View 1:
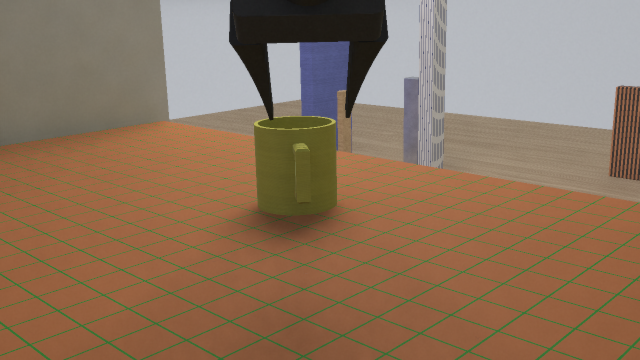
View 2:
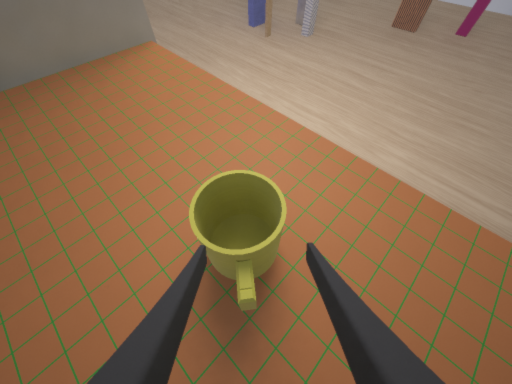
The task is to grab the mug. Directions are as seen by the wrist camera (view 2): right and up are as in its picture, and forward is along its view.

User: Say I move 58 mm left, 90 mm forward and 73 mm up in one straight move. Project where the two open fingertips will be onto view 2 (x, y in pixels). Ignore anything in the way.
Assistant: (170, 157) and (229, 156)

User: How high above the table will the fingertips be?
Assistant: 58 mm

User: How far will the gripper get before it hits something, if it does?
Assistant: About 39 mm

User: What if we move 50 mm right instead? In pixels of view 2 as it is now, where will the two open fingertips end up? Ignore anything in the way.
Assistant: (289, 253) and (388, 251)

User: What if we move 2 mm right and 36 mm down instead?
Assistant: (209, 312) and (309, 309)
